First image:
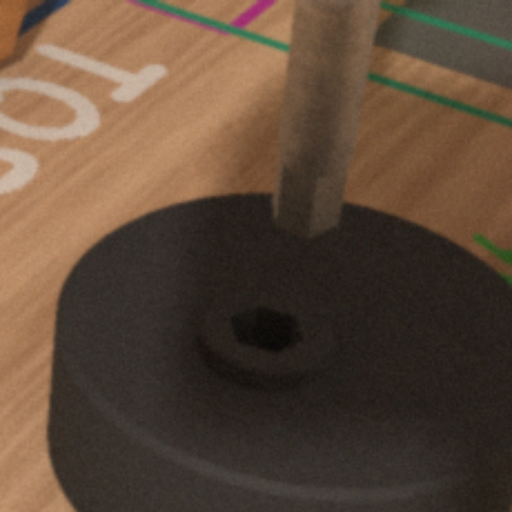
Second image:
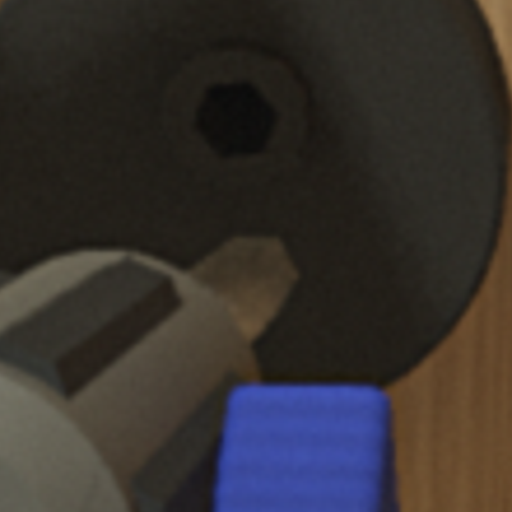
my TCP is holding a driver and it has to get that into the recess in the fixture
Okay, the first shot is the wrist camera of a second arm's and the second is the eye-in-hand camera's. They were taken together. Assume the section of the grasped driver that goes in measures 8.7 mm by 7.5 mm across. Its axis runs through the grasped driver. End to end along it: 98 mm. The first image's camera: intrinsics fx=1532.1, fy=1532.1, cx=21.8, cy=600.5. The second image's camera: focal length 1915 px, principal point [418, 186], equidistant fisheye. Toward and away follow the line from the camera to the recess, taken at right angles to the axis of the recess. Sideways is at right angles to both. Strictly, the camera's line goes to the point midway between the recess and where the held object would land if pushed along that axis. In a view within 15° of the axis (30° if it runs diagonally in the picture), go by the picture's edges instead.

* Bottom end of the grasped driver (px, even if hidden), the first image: [304, 215]
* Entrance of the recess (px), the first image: [266, 329]
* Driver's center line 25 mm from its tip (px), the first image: [331, 42]
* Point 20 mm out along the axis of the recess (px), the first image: [296, 178]
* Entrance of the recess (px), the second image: [235, 119]
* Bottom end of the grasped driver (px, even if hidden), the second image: [257, 272]
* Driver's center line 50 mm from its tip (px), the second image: [138, 380]
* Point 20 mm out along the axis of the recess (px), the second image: [200, 184]
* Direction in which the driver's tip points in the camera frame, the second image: [0.10, -0.13, 0.99]
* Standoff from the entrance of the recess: 6.8 mm
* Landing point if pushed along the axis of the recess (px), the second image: [267, 247]
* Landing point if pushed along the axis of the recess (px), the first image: [295, 263]

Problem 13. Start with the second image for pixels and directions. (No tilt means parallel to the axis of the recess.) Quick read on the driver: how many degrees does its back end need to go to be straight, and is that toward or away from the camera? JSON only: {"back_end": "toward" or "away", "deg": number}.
{"back_end": "away", "deg": 10}

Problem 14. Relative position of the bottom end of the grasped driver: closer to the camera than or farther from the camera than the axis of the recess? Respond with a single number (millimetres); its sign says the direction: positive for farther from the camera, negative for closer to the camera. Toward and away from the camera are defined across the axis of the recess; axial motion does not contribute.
11.6

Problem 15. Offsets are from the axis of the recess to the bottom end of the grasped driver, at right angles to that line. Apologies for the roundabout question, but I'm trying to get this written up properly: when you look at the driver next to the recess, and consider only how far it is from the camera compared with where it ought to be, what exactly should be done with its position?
Move it closer to the camera

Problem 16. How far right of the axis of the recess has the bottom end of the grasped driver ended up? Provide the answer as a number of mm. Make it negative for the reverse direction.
8.8

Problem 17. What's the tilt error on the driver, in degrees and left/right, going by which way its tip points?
7° right

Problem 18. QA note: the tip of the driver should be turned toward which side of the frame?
Left

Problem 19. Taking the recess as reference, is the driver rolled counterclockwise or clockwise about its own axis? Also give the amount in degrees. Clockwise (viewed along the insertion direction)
Clockwise, 8°

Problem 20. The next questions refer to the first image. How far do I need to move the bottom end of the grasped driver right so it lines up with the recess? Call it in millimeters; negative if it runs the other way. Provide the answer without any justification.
-1.8

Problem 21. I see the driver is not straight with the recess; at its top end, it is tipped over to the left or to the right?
It is tipped to the left.
